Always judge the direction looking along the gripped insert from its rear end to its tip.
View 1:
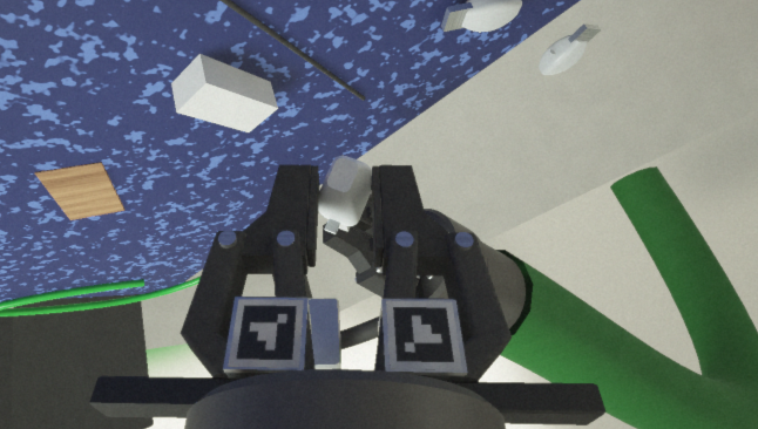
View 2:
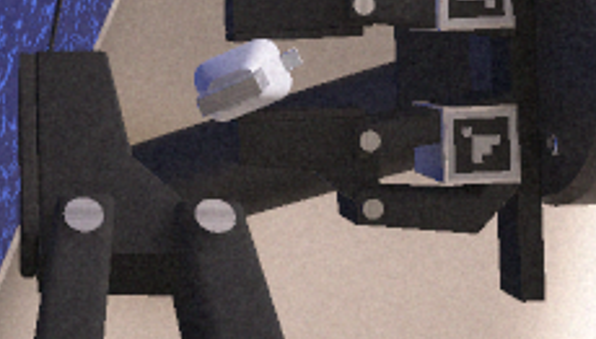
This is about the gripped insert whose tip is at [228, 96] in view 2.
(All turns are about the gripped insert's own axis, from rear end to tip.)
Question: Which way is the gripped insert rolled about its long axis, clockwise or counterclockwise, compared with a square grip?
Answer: Clockwise
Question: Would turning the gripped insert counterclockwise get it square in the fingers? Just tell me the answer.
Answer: Yes
